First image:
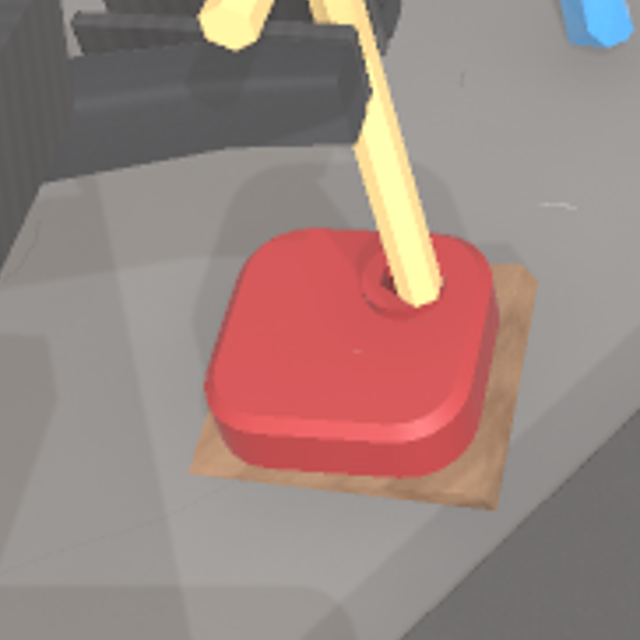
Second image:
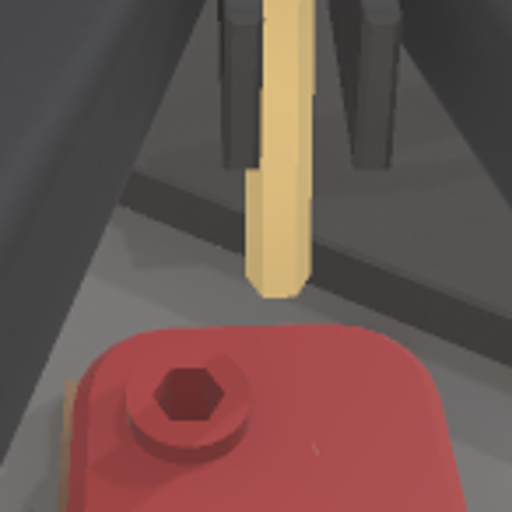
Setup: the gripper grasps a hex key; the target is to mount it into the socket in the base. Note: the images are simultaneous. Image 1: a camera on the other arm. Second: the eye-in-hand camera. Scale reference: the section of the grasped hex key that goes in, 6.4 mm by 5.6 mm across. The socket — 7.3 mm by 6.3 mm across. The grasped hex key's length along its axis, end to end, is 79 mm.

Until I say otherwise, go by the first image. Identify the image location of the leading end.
(421, 290)

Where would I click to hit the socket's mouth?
(402, 276)

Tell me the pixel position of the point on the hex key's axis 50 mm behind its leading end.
(346, 34)

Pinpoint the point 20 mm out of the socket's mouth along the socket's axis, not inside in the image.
(380, 189)

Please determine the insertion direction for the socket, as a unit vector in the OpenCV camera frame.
[0.11, 0.73, 0.67]

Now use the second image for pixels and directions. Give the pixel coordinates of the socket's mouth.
(188, 394)

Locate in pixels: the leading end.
(277, 278)

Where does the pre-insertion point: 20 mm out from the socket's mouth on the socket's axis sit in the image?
(188, 238)

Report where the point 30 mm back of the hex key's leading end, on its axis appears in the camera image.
(278, 37)

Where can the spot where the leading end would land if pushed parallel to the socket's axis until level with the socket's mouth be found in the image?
(275, 344)

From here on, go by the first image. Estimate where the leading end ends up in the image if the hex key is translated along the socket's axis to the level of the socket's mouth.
(430, 328)

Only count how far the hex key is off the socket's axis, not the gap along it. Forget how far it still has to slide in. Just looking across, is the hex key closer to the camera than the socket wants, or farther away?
closer

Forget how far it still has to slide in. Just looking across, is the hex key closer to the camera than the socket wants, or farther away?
closer

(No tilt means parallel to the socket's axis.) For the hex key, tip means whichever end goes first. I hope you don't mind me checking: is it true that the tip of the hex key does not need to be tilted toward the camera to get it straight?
Yes

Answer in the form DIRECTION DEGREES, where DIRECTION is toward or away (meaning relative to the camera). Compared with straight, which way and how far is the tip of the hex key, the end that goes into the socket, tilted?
toward 2

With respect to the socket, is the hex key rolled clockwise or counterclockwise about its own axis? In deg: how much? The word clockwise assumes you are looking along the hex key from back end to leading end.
Clockwise, 2 deg
